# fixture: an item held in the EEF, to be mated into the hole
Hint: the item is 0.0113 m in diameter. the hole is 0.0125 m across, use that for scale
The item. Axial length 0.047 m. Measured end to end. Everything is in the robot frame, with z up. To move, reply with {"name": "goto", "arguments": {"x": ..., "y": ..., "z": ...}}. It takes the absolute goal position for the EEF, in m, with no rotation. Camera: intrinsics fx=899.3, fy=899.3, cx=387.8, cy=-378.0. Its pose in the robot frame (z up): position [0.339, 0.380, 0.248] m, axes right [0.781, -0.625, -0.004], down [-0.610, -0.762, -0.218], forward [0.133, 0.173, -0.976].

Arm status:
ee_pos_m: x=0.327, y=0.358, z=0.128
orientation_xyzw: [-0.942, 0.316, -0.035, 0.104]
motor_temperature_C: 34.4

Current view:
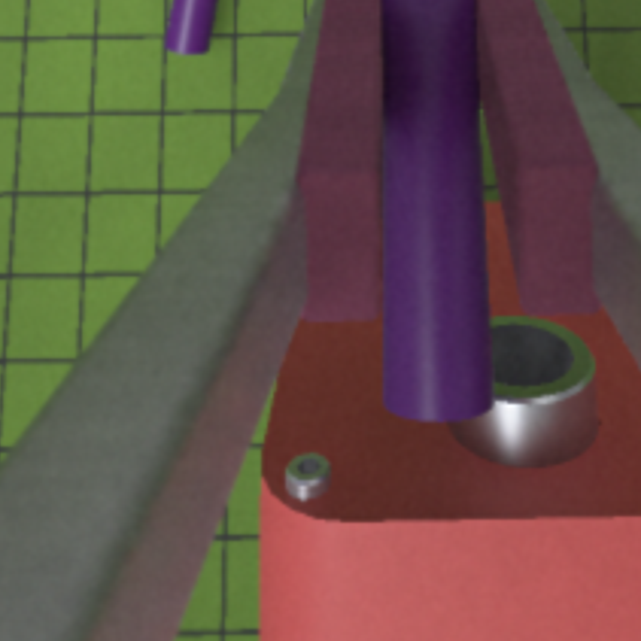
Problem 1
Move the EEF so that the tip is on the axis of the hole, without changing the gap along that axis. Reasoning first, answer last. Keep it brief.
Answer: Now at x=0.327, y=0.358, z=0.128
Move by x=0.008, y=-0.006, z=-0.013
x: 0.327 + 0.008 = 0.335
y: 0.358 - 0.006 = 0.352
z: 0.128 - 0.013 = 0.115
Answer: {"name": "goto", "arguments": {"x": 0.335, "y": 0.352, "z": 0.115}}
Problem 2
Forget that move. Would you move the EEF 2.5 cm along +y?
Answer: {"name": "goto", "arguments": {"x": 0.327, "y": 0.383, "z": 0.128}}
